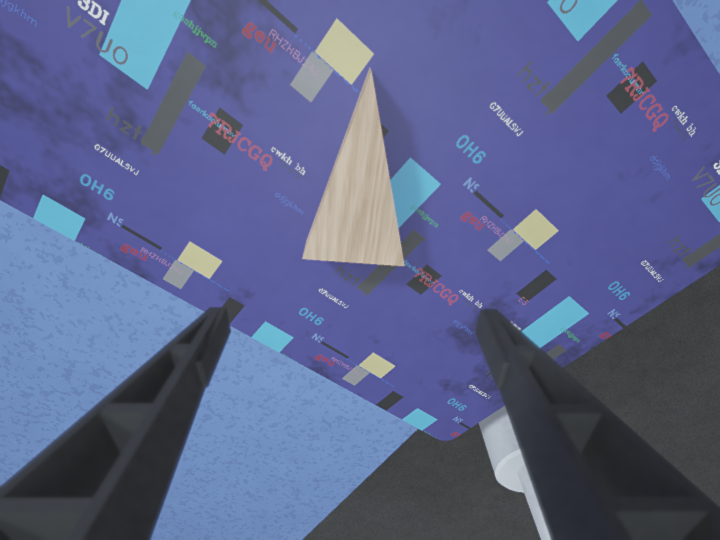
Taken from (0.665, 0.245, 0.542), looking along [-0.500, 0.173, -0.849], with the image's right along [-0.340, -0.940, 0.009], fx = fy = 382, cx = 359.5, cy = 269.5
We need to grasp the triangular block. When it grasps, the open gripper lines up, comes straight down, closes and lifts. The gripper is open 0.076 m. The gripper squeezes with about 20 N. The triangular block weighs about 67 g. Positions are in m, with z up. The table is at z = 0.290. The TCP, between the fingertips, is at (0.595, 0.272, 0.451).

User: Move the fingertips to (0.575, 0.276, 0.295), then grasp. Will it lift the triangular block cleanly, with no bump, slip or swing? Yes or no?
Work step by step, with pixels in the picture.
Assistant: Open fingertips: (302, 196) and (414, 198)
Their height above the table: 0.005 m
Way in: clear.
The fingers overlap it by 0.022 m from their tips.
Width at the pads: 0.049 m
Once gripped, the pads press on it about 15° from head-on.
Weight: about 67 g
Center of mass: (358, 201), 0.000 m horizontally from the middle of where it's gripped
The pads can hold that.
Answer: Yes

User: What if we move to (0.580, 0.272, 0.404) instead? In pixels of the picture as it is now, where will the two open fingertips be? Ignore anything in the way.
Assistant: (277, 274) and (454, 276)

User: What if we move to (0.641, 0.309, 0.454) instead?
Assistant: (5, 234) and (304, 237)

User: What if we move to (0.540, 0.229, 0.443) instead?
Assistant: (410, 383) and (611, 384)

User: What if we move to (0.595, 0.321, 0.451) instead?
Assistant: (96, 360) and (328, 361)

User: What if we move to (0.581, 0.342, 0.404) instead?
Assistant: (138, 317) and (303, 318)

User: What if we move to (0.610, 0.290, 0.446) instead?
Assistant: (154, 290) and (403, 292)

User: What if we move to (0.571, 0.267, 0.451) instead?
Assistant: (278, 368) and (504, 368)
